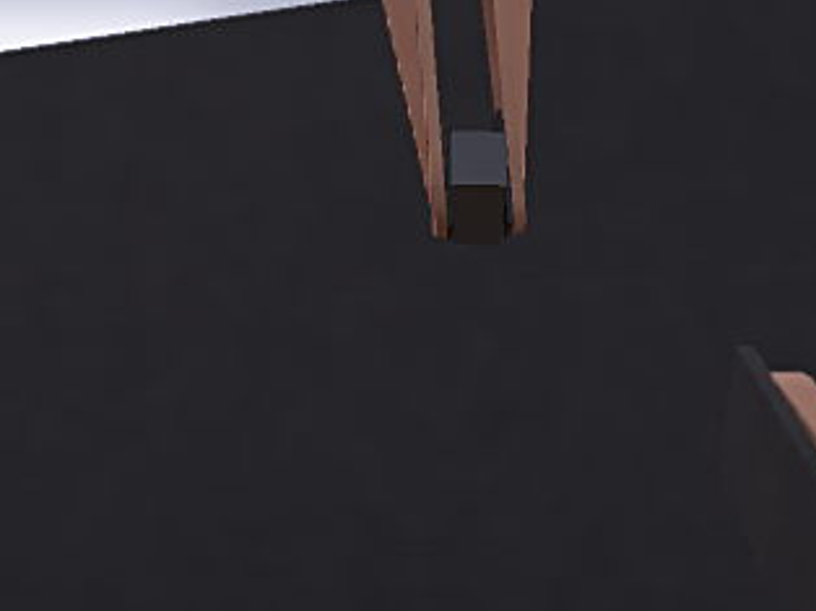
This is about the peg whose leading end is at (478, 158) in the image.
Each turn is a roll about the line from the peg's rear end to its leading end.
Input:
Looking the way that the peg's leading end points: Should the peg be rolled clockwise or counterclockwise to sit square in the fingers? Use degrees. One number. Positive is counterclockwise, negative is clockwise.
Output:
-5.8
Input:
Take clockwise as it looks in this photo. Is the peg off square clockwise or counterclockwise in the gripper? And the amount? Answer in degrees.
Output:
5.8° clockwise
